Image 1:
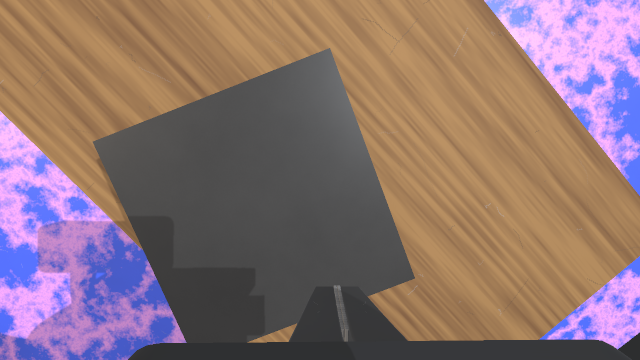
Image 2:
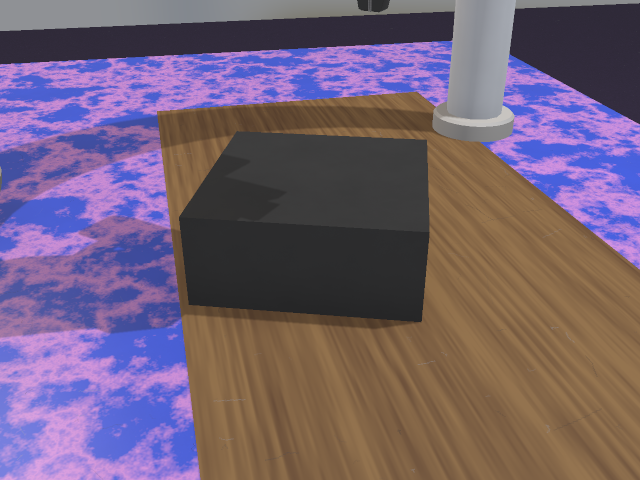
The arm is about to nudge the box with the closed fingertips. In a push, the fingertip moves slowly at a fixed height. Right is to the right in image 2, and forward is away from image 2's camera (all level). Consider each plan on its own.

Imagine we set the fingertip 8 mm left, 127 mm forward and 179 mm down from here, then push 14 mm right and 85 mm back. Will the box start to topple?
No

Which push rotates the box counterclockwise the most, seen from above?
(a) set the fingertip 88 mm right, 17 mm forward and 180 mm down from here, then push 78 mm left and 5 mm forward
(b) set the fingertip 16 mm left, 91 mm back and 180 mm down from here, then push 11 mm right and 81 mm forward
(b)

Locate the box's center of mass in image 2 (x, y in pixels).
[318, 215]

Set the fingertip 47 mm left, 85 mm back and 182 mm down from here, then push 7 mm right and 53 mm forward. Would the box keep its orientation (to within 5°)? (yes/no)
yes

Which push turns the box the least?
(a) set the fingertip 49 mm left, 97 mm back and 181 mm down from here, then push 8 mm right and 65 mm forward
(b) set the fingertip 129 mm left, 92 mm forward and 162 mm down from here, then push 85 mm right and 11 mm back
(a)

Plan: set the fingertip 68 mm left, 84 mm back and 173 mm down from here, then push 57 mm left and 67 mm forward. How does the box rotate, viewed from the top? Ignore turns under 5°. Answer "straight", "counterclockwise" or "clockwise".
clockwise

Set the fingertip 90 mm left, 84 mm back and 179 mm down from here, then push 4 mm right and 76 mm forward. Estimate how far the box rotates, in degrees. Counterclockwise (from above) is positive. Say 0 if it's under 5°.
-20

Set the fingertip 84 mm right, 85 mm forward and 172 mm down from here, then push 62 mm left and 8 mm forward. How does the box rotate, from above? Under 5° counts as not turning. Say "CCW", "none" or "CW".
CCW

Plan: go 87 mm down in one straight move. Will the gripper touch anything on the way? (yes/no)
no

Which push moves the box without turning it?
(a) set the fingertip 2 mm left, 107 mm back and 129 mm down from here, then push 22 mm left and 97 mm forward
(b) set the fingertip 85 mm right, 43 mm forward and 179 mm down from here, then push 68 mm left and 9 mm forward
(a)
